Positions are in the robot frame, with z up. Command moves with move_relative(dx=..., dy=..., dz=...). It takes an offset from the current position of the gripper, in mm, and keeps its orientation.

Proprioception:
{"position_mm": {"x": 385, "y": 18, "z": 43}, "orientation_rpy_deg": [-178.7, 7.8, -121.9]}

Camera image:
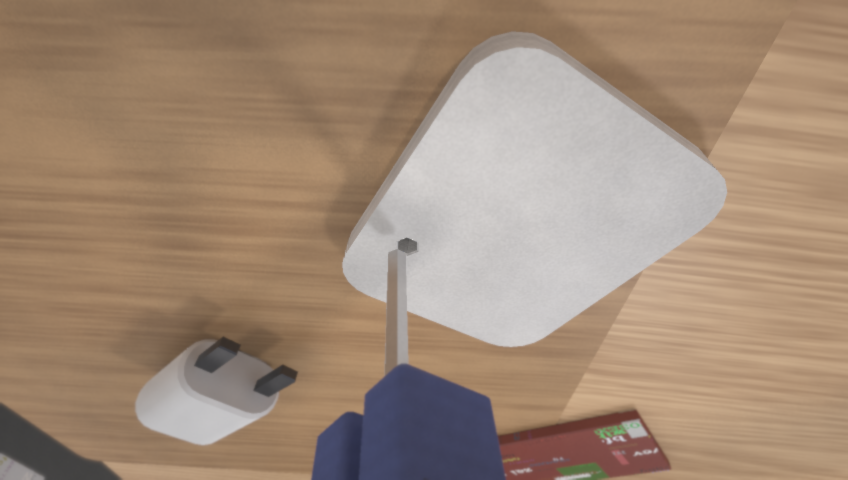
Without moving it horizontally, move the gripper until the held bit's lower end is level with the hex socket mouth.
move_relative(dx=0, dy=0, dz=-5)
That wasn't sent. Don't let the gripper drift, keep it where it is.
move_relative(dx=0, dy=0, dz=0)
